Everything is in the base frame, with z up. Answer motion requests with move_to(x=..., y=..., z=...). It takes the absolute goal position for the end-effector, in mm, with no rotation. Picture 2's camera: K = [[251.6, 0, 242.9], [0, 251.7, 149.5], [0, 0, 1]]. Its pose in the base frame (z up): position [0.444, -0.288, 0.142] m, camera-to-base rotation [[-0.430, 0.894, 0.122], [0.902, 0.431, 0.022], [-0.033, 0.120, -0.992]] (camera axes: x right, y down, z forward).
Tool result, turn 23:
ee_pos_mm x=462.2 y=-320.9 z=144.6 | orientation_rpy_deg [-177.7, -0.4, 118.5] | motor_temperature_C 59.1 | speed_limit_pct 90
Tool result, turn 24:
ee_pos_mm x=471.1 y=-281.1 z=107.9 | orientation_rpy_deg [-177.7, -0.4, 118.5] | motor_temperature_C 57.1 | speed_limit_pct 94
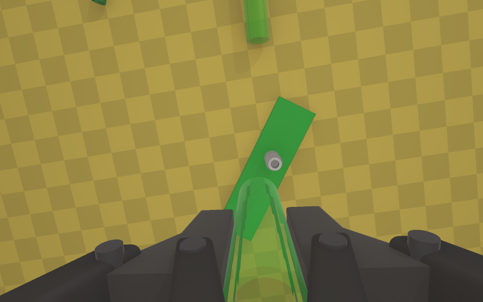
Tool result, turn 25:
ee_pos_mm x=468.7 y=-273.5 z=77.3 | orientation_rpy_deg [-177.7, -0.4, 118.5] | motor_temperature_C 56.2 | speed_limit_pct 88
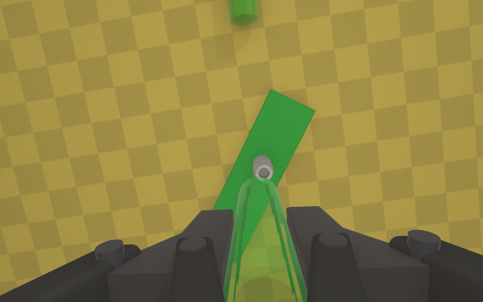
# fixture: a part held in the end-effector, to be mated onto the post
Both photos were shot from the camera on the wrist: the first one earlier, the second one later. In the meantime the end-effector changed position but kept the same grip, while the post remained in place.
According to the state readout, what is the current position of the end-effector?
x=468.7 y=-273.5 z=77.3
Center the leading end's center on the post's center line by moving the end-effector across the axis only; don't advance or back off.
move_to(x=464.8, y=-271.7, z=77.3)
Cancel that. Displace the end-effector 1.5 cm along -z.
move_to(x=468.7, y=-273.5, z=62.3)
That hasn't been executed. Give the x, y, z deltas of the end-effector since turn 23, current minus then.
x=6.5 y=47.4 z=-67.3
